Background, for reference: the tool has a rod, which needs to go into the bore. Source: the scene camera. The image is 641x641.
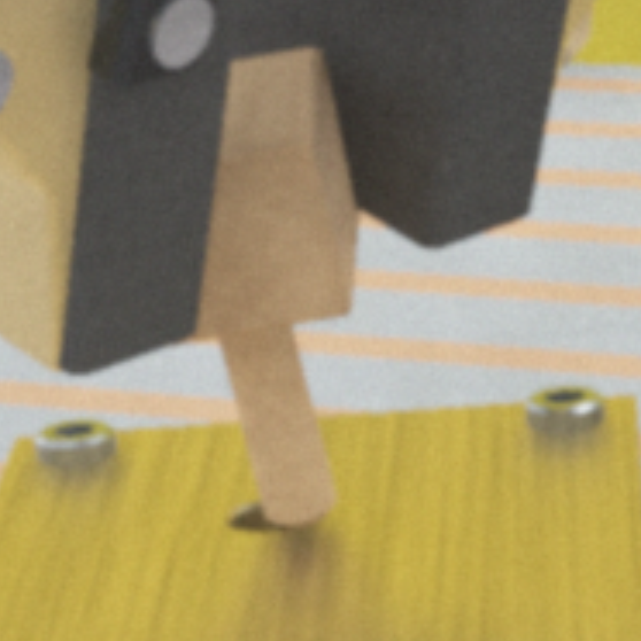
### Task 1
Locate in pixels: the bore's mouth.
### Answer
(271, 515)
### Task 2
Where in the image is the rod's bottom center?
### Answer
(303, 515)
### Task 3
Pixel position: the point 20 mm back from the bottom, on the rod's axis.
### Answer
(235, 258)
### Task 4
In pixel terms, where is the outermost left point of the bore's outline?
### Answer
(228, 519)
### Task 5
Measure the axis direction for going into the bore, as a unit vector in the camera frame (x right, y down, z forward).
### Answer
[0.06, 0.92, 0.39]
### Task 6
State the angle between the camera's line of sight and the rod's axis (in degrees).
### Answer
62°
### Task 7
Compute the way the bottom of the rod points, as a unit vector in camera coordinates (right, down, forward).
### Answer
[0.17, 0.83, 0.53]
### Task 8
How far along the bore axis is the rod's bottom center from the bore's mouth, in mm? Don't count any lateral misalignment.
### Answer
0.5 mm
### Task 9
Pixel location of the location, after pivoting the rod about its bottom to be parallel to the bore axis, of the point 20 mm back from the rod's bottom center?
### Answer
(273, 237)
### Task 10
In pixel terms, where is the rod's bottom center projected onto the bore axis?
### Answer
(271, 508)
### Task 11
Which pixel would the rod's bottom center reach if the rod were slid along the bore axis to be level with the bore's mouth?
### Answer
(304, 521)
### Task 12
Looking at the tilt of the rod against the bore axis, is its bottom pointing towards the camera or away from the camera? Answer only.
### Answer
away
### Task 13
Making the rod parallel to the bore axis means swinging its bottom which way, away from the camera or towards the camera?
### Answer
towards
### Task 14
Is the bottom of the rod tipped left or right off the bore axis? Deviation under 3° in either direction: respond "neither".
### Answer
right
